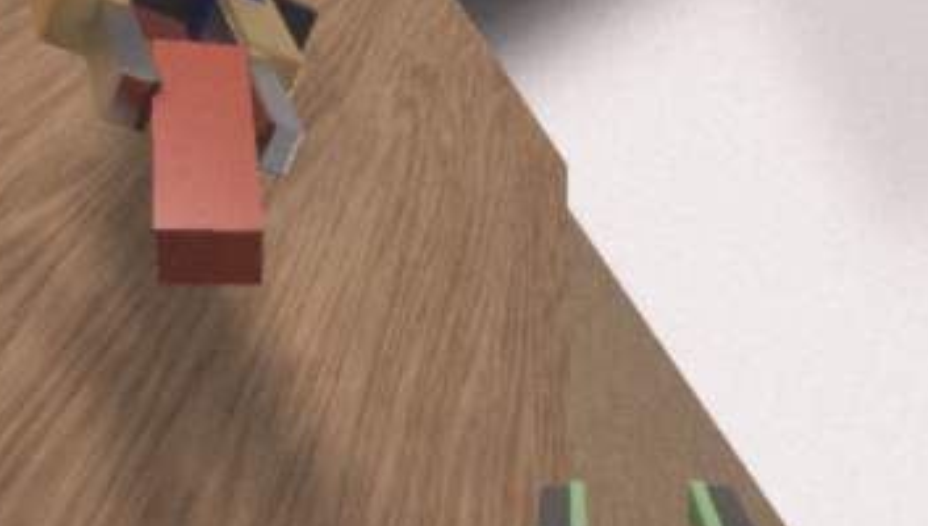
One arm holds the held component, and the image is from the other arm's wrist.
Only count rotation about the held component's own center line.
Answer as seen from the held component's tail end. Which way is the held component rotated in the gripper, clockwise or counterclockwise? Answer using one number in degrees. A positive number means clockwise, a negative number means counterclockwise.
23
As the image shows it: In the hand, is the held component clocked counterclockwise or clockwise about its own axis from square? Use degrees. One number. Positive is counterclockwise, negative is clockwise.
23
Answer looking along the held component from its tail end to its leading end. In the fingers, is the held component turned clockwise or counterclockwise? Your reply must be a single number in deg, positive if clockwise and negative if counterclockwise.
23
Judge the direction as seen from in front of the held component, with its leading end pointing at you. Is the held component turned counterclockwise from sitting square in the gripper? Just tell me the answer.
Yes
